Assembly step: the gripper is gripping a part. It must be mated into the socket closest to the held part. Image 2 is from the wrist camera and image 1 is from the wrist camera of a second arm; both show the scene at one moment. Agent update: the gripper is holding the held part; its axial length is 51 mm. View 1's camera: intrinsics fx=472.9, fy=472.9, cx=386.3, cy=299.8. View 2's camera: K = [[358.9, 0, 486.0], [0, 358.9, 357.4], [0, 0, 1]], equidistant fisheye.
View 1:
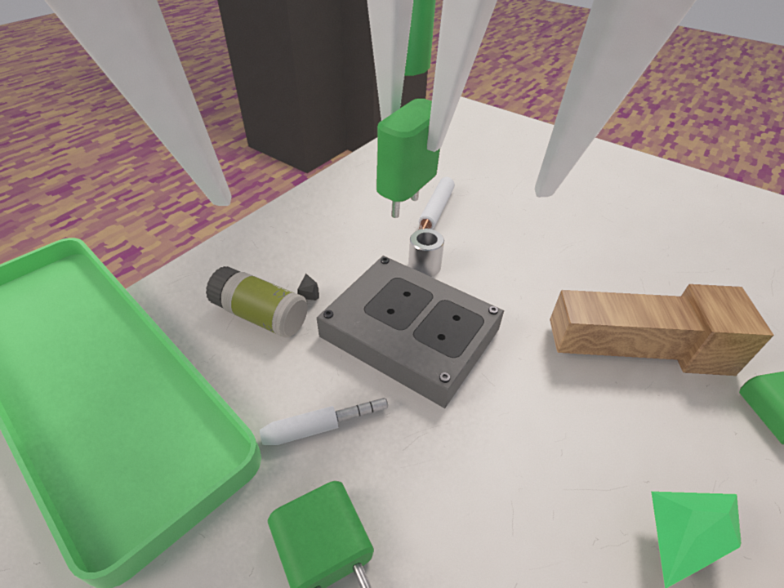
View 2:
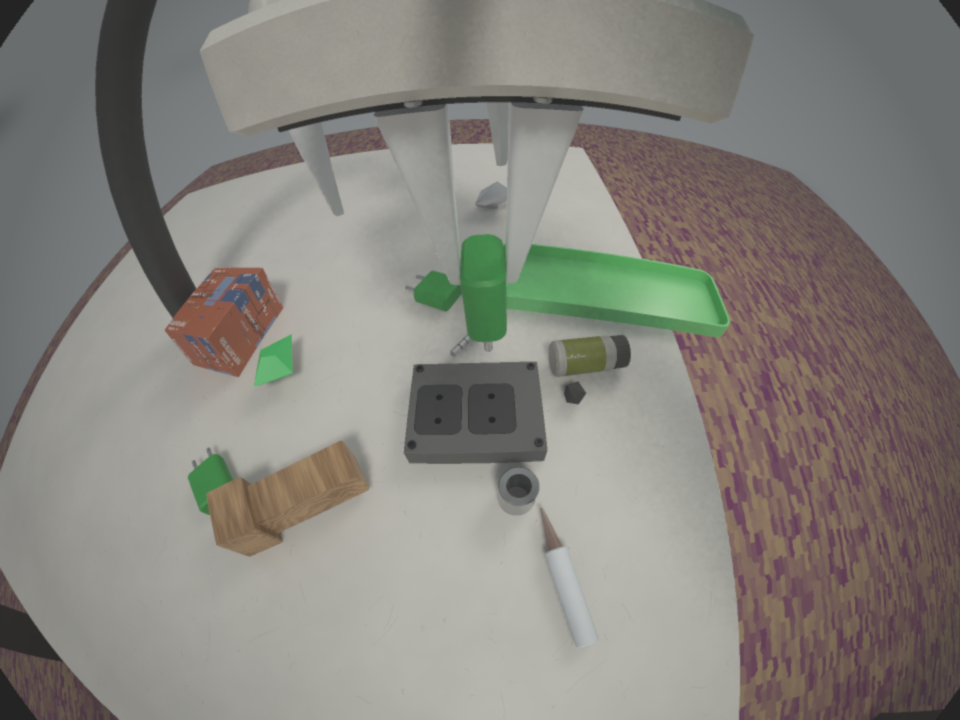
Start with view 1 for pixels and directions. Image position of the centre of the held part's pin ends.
(405, 207)
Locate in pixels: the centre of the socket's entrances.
(399, 302)
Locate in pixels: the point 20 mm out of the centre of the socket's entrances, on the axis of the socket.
(400, 280)
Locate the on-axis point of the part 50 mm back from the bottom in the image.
(412, 117)
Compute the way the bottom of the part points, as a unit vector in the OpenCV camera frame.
[-0.04, 0.68, 0.73]
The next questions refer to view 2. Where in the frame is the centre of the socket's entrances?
(491, 407)
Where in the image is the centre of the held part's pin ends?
(488, 335)
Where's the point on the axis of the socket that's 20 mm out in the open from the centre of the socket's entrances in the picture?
(491, 392)
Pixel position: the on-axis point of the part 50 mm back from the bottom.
(482, 257)
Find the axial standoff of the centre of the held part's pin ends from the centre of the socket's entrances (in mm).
74 mm
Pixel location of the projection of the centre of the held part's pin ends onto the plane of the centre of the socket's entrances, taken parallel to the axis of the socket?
(489, 407)
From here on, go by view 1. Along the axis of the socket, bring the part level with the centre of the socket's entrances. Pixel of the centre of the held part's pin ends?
(400, 304)
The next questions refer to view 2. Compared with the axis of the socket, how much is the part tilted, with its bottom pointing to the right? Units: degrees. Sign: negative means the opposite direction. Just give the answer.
+2
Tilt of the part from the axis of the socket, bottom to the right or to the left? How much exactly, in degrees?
Right, 2°
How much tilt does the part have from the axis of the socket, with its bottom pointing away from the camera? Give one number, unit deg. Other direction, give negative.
0
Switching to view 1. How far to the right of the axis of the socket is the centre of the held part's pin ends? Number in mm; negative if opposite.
+1
